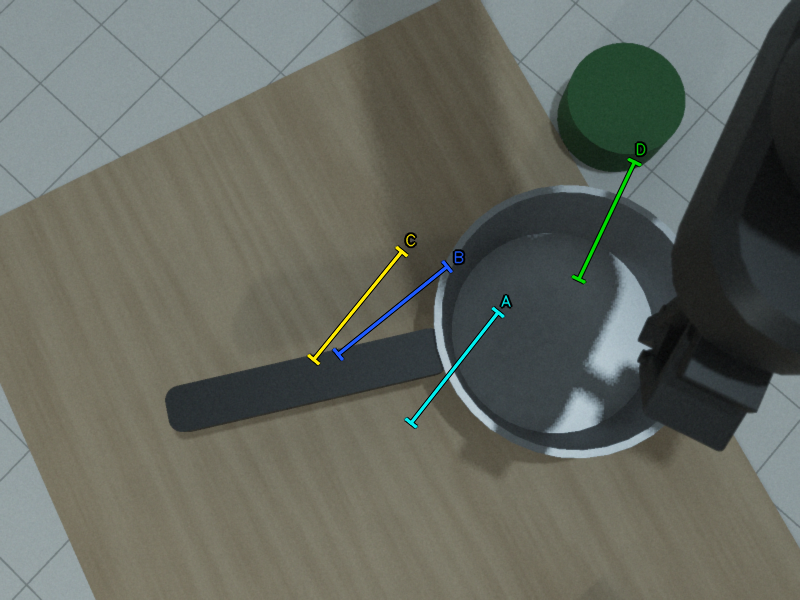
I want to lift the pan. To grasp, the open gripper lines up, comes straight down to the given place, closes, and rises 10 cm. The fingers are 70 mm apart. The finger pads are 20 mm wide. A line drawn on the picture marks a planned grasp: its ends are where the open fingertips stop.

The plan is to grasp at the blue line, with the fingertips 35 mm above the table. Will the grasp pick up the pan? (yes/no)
no
